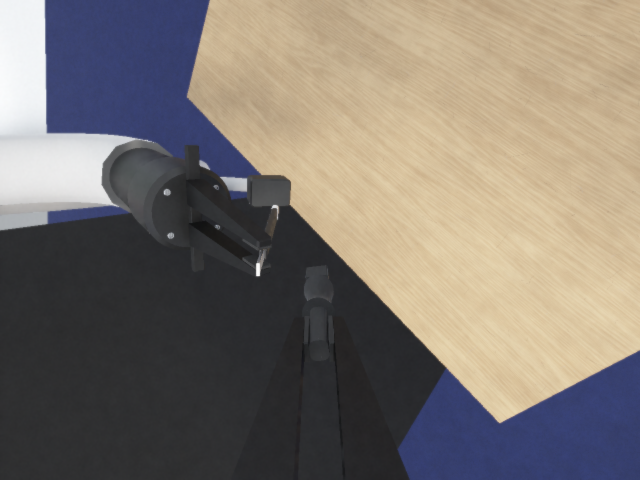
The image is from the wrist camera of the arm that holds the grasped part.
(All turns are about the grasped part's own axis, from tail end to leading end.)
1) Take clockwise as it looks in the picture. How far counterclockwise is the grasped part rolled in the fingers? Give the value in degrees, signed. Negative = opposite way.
6
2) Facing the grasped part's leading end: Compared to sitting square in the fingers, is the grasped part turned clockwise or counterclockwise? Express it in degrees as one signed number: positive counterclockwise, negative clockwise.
-6
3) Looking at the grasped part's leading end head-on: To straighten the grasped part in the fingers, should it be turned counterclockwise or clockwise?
counterclockwise
